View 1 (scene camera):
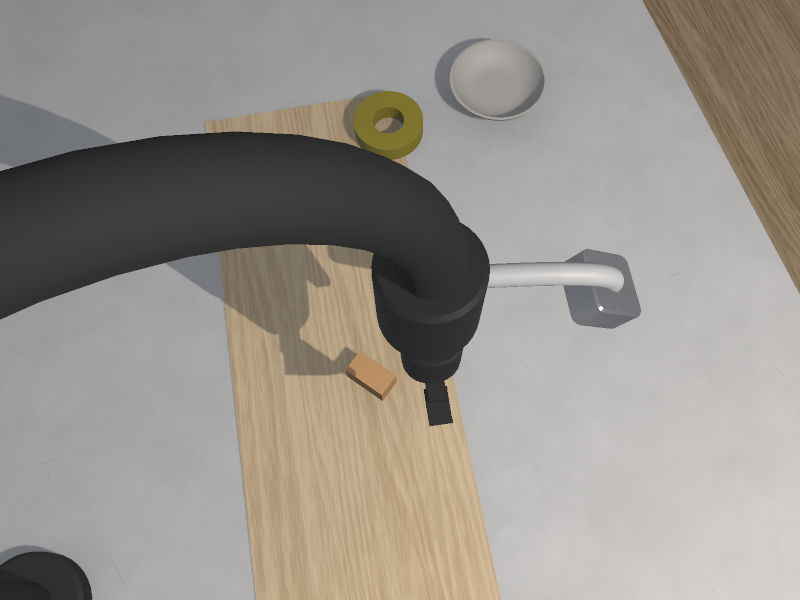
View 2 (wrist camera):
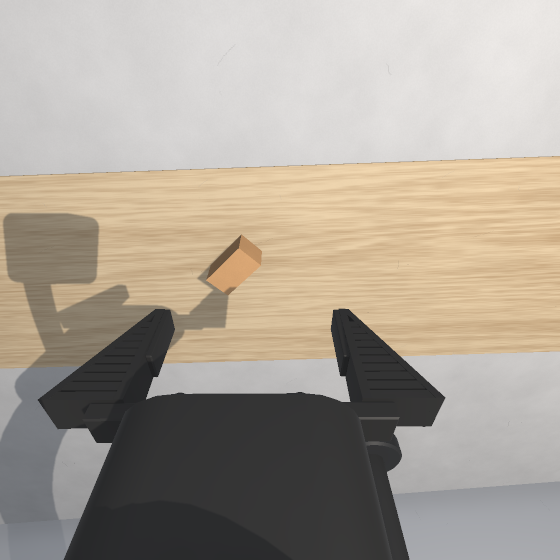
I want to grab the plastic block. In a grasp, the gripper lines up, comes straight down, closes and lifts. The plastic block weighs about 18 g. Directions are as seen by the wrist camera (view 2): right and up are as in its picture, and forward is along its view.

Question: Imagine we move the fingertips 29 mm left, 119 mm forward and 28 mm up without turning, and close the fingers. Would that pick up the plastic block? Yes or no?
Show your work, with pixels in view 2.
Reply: Open fingertips: (185, 266) and (272, 266)
Their height above the table: 12 mm
Way in: clear.
The fingers overlap it by 10 mm from their tips.
Width at the pads: 32 mm
Once gripped, the pads press on it head-on.
Weight: about 18 g
Center of mass: (234, 265), 0 mm horizontally from the middle of where it's gripped
The pads can hold that.
Answer: Yes

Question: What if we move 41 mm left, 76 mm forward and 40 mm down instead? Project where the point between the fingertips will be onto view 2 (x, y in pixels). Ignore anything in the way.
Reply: (201, 365)

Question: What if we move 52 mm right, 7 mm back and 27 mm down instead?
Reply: (374, 386)
